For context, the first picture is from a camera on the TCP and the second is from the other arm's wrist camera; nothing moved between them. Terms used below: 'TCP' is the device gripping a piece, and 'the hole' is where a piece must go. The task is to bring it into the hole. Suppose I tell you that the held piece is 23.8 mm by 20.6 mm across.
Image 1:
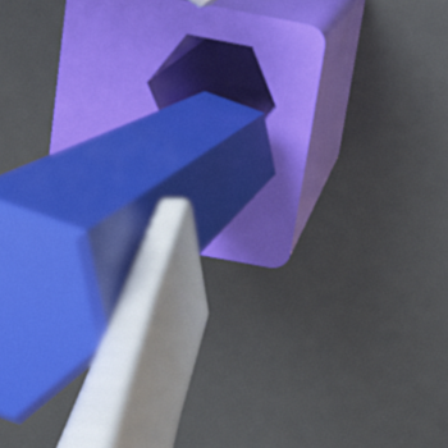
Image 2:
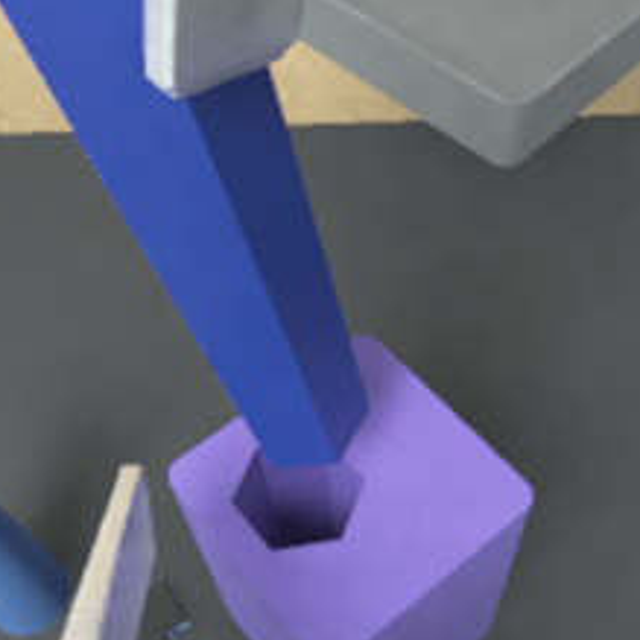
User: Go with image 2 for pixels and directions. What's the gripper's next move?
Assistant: Swing the piece's back end 7° to the right and 3° away from the viewer, pivoting on its tip. Twist it 9° anticlockwise, as seen from its back end. Move the piece 0.0038 m to the left and 0.0082 m toward the viewer. Then slide it straight in.
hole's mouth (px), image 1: (211, 95)
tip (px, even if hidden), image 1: (217, 152)
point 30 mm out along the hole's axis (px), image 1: (172, 132)
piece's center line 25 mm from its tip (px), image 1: (189, 171)
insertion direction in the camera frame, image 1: [0.00, -0.25, 0.97]
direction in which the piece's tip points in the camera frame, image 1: [-0.04, -0.11, 0.99]
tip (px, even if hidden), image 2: (307, 416)
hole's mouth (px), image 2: (298, 490)
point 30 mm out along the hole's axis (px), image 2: (283, 410)
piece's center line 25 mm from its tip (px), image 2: (277, 348)
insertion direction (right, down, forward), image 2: [0.04, 0.51, 0.86]
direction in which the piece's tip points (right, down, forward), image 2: [0.16, 0.44, 0.88]
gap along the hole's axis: 0.0131 m
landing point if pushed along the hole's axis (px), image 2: (311, 450)
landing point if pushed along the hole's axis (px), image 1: (232, 134)
